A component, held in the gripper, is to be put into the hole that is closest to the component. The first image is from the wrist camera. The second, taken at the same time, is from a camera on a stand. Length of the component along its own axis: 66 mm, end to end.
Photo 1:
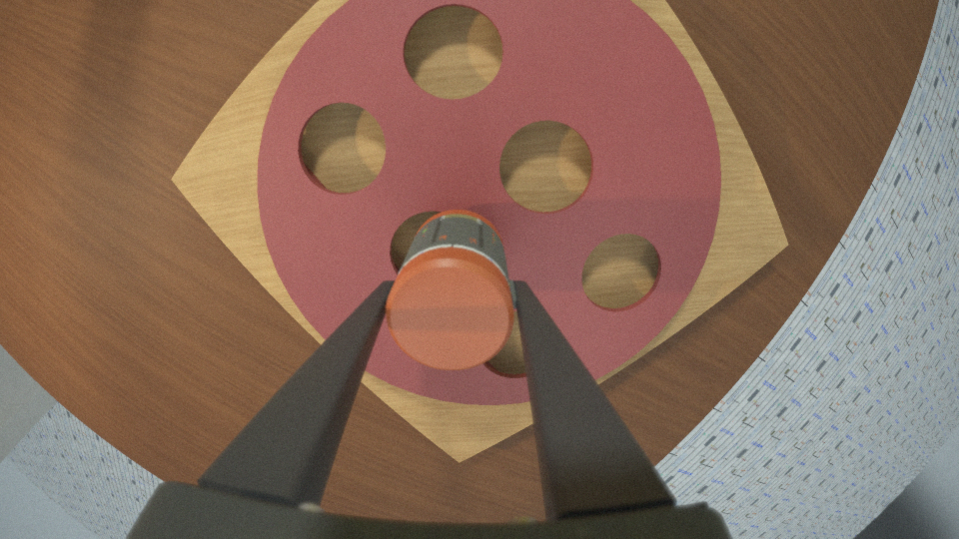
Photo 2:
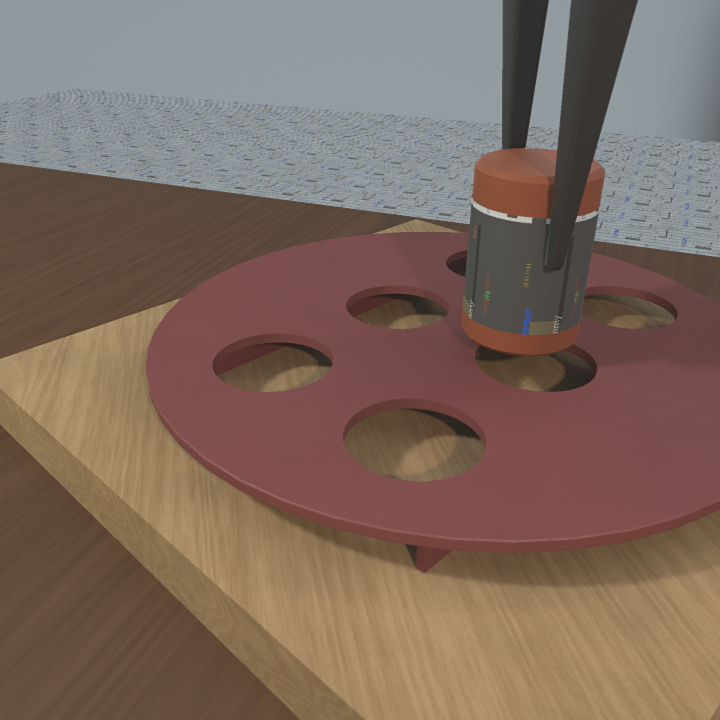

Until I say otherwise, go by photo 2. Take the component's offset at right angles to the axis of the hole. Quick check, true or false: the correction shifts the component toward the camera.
True
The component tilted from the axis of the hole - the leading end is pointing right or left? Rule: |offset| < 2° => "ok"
ok
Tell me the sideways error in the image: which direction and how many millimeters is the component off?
Left, 8 mm
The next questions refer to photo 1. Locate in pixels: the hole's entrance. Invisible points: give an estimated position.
(434, 254)
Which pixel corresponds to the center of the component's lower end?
(458, 252)
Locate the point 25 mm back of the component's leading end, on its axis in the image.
(455, 273)
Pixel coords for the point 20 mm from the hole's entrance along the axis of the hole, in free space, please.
(429, 270)
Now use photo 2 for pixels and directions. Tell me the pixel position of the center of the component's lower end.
(518, 331)
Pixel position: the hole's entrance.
(535, 360)
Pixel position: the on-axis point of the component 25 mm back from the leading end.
(525, 271)
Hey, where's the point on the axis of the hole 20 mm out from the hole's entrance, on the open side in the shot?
(542, 313)
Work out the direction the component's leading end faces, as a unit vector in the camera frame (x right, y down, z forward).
[-0.01, 0.87, 0.48]
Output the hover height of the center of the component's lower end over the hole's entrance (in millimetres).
6
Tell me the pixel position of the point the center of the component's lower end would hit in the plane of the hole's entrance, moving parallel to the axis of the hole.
(516, 345)
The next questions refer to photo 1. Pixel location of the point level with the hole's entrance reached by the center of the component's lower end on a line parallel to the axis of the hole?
(458, 248)
